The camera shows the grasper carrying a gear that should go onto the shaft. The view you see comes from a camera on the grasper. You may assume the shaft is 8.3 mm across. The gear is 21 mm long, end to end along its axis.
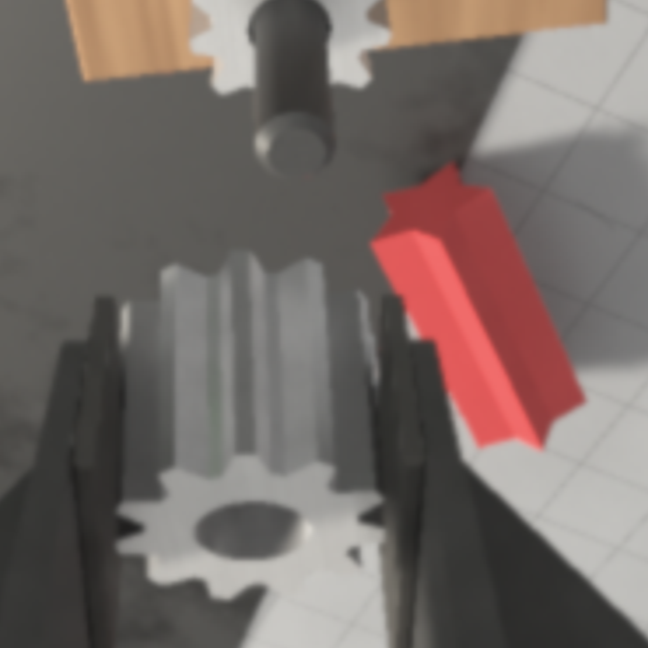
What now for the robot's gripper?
Swing the gear's tail end 11° nearer to the camera, pivoting on its leading end. Move the gear 5.3 mm to the right. Then push it straight on.
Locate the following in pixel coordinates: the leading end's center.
[246, 334]
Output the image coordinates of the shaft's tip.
[296, 153]
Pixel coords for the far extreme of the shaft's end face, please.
[296, 177]
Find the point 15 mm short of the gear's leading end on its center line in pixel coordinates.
[250, 474]
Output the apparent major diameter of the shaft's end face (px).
58
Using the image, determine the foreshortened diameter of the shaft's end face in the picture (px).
48
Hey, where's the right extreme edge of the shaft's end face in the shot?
[325, 152]
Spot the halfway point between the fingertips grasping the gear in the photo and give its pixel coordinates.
[249, 393]
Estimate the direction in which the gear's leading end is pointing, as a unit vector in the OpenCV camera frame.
[-0.02, -0.82, 0.57]
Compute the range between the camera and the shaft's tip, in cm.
16.5 cm
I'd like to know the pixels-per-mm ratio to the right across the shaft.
9.8
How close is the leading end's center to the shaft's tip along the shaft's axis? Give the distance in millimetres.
27.8 mm
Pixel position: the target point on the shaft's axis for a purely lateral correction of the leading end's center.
[305, 333]
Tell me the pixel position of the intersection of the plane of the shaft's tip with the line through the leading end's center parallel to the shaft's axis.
[244, 154]
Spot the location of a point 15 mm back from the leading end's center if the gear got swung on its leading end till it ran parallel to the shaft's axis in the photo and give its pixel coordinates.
[247, 454]
